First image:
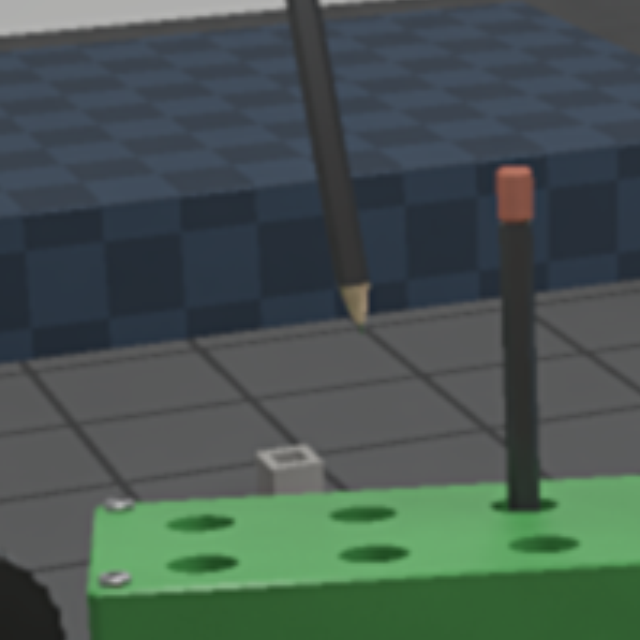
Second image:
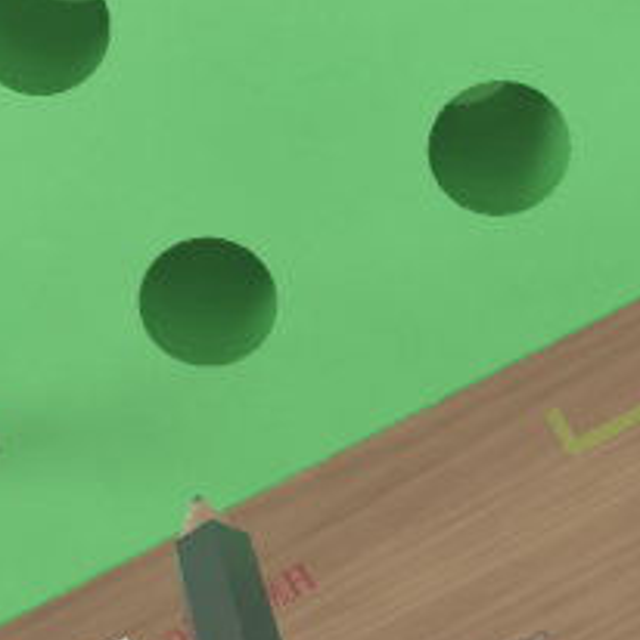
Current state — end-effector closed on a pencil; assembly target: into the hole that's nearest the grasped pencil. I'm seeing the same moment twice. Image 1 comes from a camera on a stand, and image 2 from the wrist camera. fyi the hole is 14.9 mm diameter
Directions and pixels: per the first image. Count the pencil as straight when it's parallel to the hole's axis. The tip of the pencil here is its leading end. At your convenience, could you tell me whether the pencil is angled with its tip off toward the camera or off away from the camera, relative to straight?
Toward
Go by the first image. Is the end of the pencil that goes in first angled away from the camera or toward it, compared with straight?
toward
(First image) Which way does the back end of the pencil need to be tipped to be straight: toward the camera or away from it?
The back end needs to be tipped toward the camera.
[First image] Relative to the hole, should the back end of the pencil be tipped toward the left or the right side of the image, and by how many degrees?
Toward the right side, 8 degrees
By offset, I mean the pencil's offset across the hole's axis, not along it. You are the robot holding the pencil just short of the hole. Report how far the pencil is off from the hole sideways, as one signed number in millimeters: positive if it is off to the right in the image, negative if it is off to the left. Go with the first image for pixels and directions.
+1 mm
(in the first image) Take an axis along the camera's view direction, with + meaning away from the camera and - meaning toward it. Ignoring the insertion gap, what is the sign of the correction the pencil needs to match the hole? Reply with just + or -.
-
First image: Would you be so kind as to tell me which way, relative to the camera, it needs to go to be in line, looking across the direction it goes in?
Toward the camera
